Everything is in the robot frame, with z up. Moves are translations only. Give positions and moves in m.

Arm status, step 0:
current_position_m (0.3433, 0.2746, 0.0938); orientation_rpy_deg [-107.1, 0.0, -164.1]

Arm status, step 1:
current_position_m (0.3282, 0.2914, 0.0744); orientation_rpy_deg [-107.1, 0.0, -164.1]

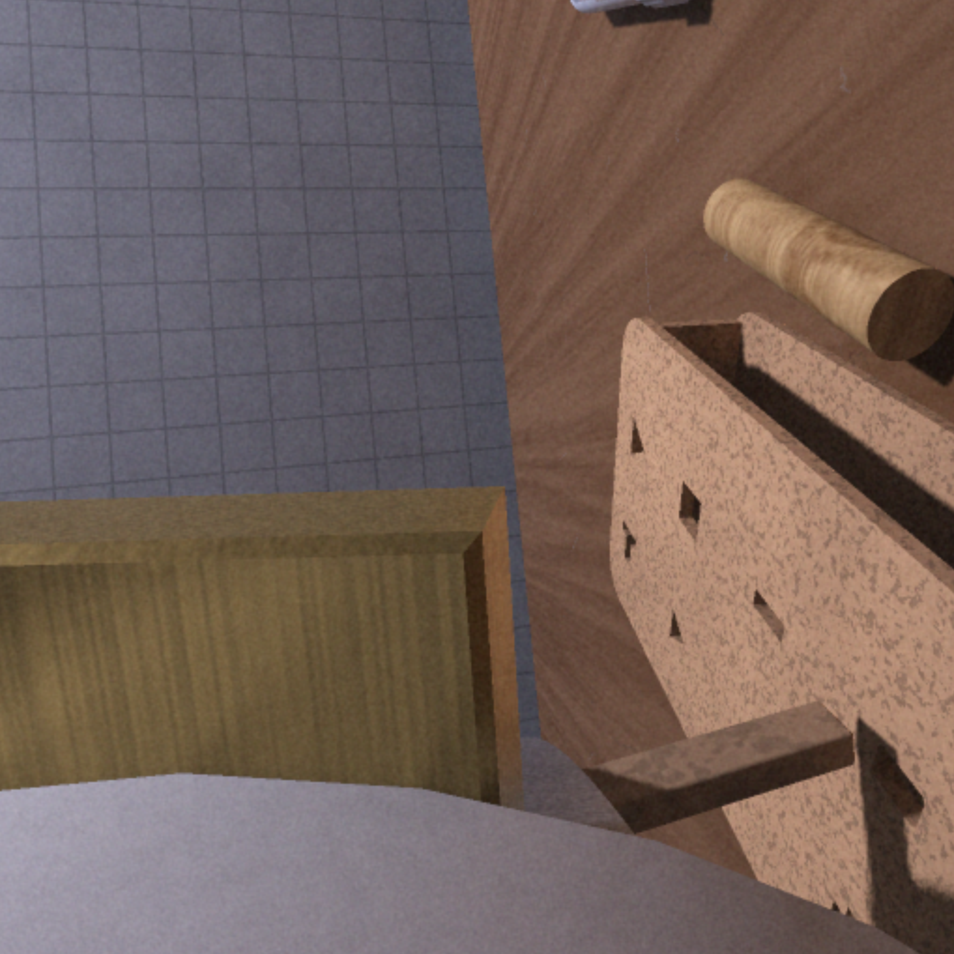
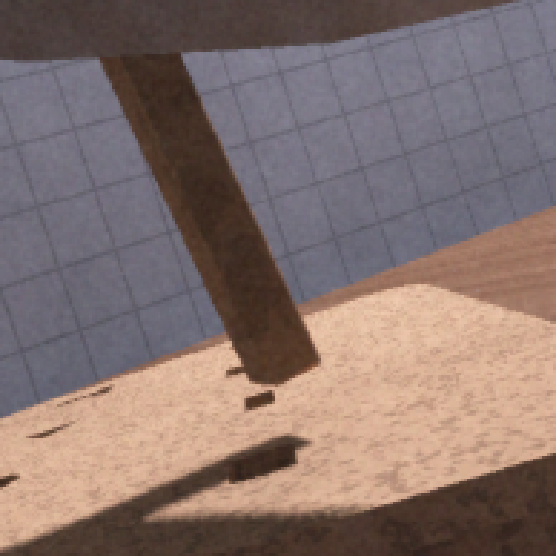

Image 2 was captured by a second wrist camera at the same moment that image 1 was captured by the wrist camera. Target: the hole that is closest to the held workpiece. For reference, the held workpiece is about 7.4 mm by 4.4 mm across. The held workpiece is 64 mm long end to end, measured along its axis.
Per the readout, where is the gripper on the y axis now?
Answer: 0.2914
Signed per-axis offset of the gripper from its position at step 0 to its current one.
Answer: (-0.0151, 0.0168, -0.0194)
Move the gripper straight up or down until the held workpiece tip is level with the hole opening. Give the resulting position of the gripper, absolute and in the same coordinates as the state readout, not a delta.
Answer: (0.3282, 0.2914, 0.0696)
